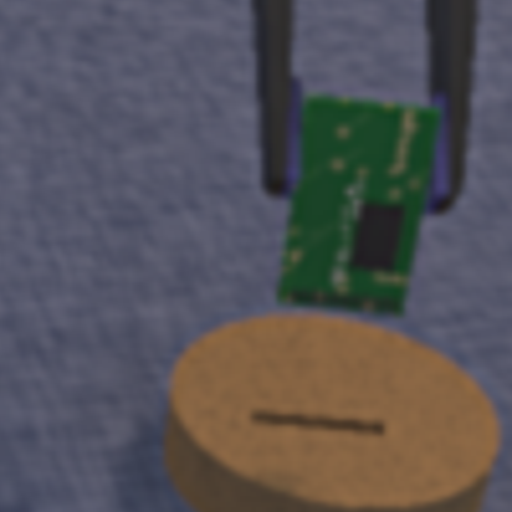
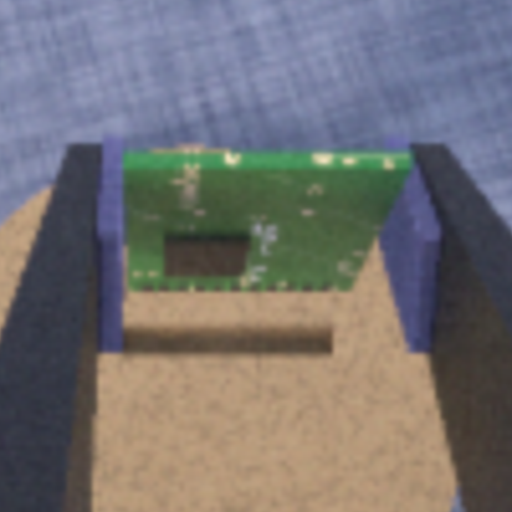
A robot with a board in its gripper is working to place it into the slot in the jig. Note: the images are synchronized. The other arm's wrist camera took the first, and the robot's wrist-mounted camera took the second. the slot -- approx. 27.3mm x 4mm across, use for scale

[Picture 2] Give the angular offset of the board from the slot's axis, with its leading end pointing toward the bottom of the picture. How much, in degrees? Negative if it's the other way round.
0
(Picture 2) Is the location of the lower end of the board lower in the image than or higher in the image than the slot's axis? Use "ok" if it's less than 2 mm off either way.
ok
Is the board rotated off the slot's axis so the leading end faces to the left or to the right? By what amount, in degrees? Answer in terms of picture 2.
0°
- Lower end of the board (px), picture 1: (339, 308)
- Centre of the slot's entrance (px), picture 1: (318, 422)
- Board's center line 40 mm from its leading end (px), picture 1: (371, 119)
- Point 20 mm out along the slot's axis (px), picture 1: (333, 339)
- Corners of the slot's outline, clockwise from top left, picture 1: (251, 411), (382, 423), (384, 434), (252, 422)
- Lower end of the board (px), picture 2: (239, 285)
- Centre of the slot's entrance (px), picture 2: (228, 340)
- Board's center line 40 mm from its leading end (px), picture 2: (264, 172)
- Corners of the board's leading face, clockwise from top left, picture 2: (129, 278), (349, 278), (350, 292), (129, 292)
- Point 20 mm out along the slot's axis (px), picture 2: (236, 304)
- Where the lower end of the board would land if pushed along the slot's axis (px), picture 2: (228, 337)
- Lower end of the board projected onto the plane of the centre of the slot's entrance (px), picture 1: (318, 424)
